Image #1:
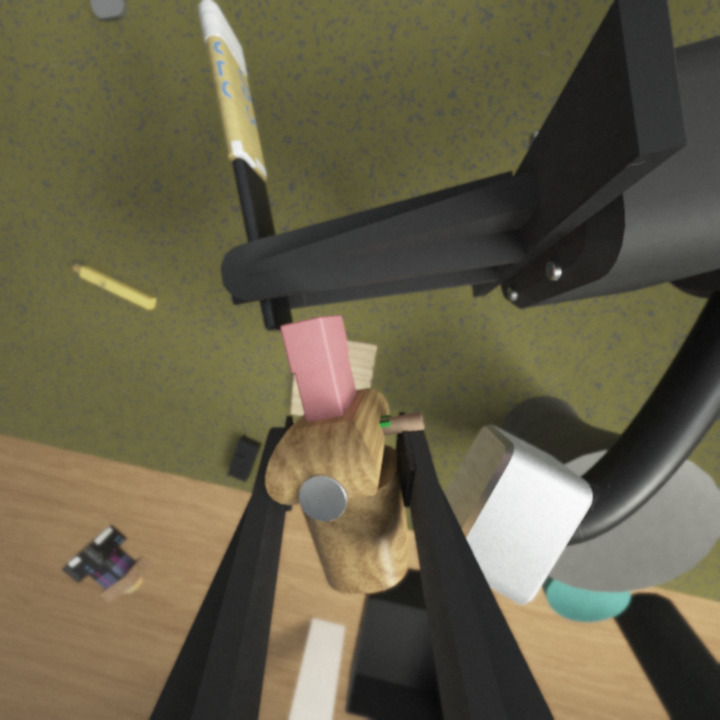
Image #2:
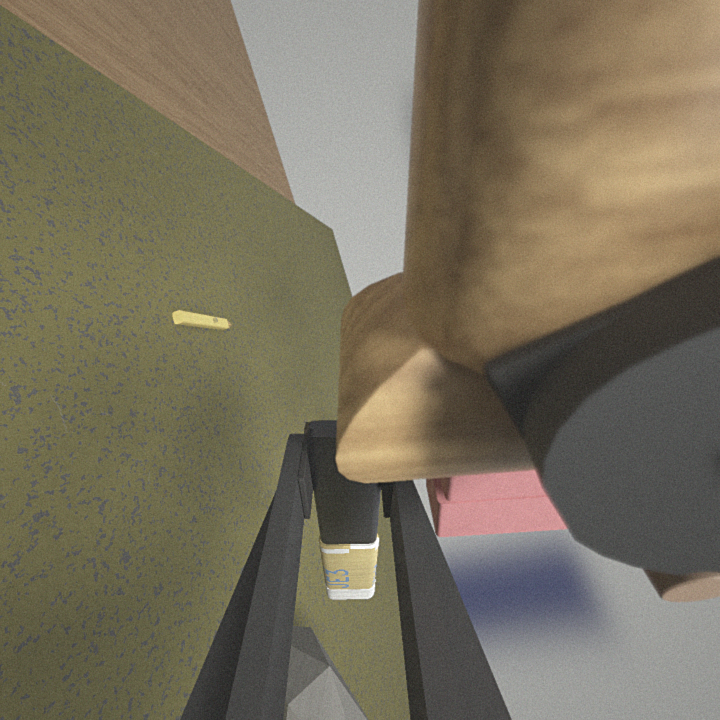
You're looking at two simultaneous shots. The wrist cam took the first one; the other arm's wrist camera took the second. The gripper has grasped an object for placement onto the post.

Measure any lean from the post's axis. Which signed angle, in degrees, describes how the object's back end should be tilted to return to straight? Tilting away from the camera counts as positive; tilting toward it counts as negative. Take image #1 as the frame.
-6.5°

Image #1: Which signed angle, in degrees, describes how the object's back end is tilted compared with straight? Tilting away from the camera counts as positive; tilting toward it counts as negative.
+6.5°

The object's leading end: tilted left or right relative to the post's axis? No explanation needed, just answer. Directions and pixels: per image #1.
Left

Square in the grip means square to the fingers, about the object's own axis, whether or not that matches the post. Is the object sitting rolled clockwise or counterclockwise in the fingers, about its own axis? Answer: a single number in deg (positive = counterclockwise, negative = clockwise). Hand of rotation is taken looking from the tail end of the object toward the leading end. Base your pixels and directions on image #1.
9.9

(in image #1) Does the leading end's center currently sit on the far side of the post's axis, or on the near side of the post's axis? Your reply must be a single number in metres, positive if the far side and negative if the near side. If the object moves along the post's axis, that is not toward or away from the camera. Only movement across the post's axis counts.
-0.0308

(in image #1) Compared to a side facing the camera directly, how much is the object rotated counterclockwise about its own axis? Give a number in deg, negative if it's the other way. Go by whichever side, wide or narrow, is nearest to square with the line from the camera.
15.5
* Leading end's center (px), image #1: [314, 319]
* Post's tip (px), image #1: [281, 331]
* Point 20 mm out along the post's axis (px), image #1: [292, 390]
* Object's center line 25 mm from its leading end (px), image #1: [336, 415]
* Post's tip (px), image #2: [345, 424]
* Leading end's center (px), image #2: [500, 503]
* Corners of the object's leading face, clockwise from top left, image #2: [425, 482], [557, 472], [588, 528], [436, 538]
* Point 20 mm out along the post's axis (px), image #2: [342, 350]
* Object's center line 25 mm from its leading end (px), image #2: [532, 397]
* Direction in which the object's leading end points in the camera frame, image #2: [0.12, 0.78, 0.62]
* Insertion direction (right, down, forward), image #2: [0.00, 0.78, 0.62]
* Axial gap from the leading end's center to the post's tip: 0.0026 m
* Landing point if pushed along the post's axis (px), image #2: [495, 511]
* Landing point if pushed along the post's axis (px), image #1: [312, 309]
